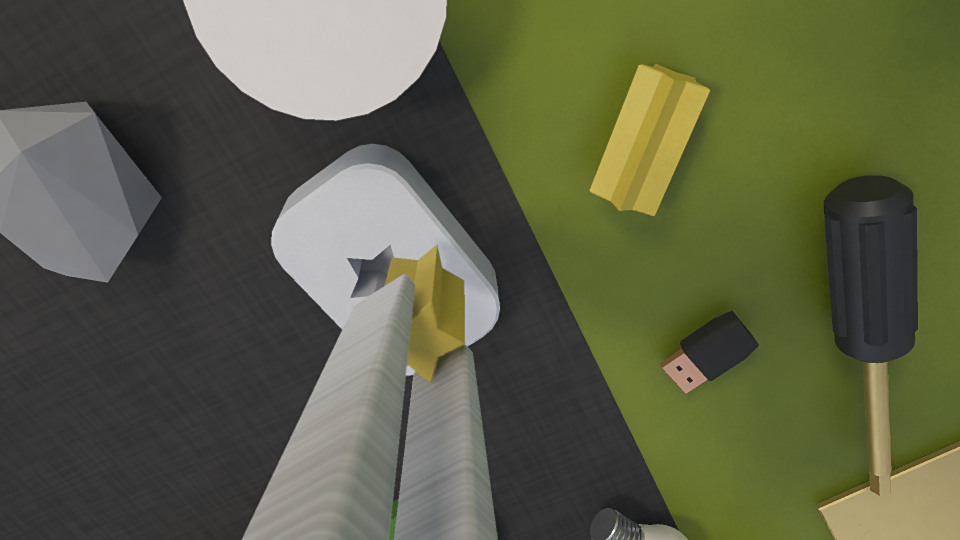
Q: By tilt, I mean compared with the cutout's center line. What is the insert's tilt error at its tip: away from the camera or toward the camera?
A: The tip is off by 7° away from the camera.
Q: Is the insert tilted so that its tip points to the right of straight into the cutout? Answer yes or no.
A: yes
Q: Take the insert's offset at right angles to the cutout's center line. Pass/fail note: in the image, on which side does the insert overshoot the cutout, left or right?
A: Right
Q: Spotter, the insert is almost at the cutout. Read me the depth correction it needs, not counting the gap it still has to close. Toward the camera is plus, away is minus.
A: -11 mm
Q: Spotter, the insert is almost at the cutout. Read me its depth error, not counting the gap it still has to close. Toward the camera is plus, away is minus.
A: +11 mm
